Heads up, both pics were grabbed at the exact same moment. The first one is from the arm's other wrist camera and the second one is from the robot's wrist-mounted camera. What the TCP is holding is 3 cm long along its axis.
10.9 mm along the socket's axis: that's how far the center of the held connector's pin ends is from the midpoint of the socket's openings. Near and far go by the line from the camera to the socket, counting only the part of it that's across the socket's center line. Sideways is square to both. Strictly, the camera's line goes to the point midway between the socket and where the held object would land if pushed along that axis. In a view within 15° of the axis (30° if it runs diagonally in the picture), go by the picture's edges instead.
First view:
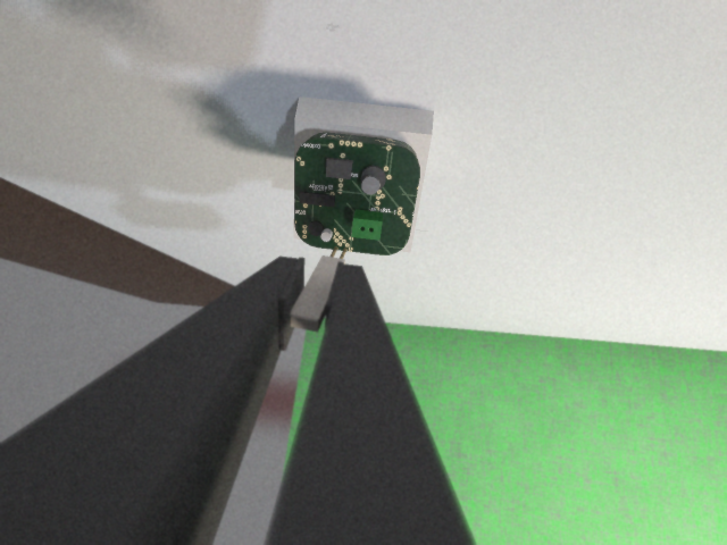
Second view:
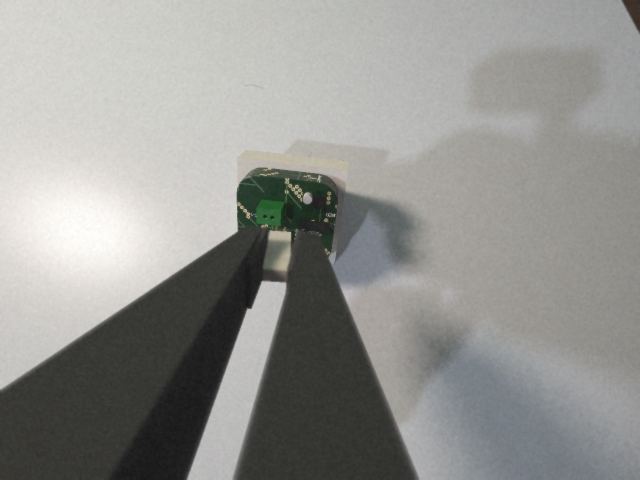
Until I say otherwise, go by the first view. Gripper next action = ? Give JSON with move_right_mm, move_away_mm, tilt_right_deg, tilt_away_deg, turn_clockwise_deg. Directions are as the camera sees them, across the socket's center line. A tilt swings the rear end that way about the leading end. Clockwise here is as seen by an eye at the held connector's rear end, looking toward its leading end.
{"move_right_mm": 6.0, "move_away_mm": -2.7, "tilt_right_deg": 6, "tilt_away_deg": -7, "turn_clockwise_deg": 0}
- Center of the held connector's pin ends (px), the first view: x=340, y=249
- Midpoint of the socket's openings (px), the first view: x=366, y=229
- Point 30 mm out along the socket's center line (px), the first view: x=358, y=280
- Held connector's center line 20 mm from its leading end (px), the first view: x=318, y=293
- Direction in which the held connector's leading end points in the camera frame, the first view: [0.22, -0.56, 0.80]
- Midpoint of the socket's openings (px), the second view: x=268, y=217
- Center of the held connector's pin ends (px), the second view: x=281, y=228
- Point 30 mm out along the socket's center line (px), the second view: x=245, y=264
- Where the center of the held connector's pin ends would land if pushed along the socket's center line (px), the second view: x=286, y=213
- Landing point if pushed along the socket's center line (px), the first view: x=345, y=233
